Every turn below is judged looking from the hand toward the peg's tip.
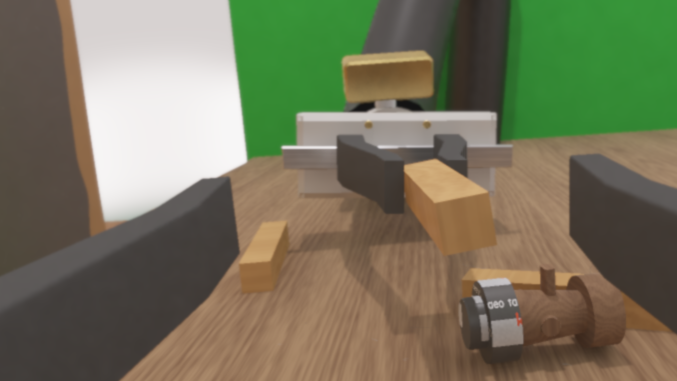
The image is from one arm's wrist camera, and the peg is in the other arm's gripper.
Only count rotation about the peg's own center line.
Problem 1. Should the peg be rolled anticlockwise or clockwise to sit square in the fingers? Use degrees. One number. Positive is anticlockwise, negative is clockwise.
10

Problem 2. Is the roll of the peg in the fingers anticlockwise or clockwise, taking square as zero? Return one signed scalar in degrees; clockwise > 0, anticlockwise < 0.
10
